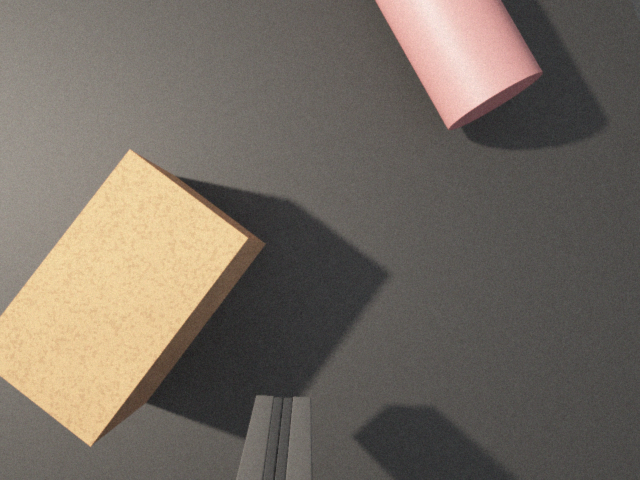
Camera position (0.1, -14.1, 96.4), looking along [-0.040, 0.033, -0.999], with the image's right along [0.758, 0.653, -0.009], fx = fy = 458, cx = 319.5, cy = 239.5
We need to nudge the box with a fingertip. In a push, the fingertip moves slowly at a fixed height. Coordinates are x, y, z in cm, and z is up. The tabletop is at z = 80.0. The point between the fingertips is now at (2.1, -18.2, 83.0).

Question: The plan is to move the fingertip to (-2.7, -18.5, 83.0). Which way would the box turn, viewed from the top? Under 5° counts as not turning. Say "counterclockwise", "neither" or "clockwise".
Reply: neither
